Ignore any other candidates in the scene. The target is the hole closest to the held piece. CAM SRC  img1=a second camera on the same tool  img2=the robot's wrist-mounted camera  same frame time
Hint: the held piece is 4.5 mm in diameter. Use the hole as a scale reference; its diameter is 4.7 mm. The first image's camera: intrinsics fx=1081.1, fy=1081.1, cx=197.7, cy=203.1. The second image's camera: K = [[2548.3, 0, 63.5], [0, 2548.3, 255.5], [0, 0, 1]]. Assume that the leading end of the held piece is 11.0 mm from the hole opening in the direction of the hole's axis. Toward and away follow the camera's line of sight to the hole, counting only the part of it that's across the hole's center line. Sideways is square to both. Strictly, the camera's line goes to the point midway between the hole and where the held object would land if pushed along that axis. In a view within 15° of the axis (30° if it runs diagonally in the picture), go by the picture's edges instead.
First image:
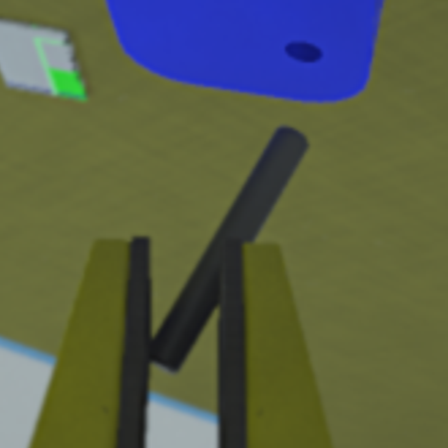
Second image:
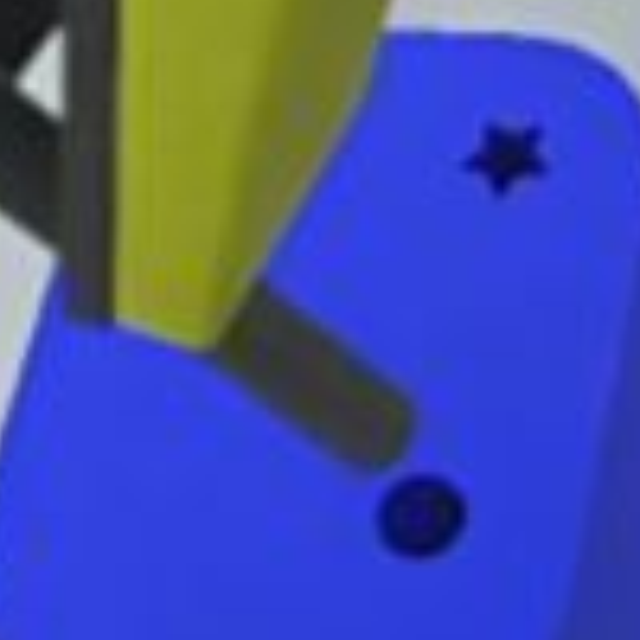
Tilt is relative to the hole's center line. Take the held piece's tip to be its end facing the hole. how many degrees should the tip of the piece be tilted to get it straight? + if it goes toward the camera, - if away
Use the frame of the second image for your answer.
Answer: -10°

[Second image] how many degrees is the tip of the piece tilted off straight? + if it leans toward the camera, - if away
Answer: +10°

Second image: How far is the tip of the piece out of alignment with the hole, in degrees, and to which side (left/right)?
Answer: 14 degrees, right

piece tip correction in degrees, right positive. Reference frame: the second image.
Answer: -14

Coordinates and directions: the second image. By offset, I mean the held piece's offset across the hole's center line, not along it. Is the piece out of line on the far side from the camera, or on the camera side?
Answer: On the camera side, 1 mm.

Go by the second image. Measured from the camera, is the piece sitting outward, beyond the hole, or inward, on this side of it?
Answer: Inward

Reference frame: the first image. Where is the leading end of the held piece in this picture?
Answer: (294, 135)

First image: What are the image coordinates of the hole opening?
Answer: (303, 52)

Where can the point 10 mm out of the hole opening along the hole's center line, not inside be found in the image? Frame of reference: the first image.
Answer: (288, 123)

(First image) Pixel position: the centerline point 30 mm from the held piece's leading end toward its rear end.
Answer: (167, 352)

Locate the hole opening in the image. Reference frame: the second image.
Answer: (420, 515)

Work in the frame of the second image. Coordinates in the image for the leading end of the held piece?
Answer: (380, 434)

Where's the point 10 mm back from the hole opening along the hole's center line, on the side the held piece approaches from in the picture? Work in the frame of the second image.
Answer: (369, 431)

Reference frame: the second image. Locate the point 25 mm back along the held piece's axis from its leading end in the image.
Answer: (47, 180)

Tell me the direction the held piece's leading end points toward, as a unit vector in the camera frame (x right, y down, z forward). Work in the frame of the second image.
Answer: [0.61, 0.45, 0.65]

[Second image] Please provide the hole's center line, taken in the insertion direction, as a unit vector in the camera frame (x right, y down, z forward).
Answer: [0.35, 0.48, 0.80]

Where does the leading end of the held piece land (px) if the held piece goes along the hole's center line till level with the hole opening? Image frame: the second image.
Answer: (437, 528)

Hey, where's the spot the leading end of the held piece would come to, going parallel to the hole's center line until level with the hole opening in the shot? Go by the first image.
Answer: (311, 55)

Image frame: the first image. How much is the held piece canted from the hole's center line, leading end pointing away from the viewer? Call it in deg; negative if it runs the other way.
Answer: -4

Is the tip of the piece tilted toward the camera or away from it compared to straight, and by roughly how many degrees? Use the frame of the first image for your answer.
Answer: Toward the camera, 4°

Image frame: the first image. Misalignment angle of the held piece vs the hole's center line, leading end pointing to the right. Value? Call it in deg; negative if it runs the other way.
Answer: 17

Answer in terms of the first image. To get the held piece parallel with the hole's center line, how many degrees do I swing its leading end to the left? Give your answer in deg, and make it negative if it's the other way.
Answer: 17
